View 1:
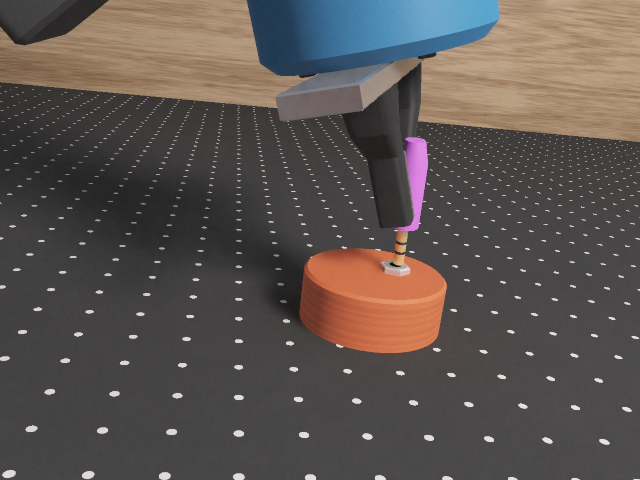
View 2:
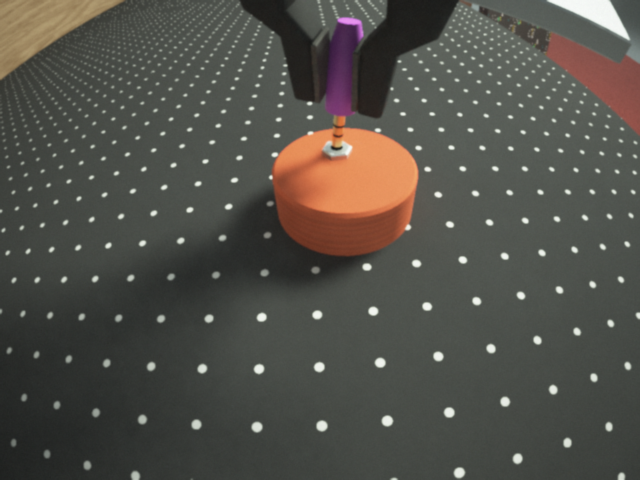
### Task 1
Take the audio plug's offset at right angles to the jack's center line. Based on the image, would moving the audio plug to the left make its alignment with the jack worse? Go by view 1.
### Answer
No

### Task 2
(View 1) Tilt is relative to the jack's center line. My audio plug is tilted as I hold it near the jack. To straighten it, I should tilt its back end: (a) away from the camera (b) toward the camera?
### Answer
a

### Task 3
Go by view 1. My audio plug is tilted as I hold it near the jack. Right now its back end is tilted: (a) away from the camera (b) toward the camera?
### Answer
b

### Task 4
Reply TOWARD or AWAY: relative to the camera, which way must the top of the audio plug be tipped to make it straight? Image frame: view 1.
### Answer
AWAY
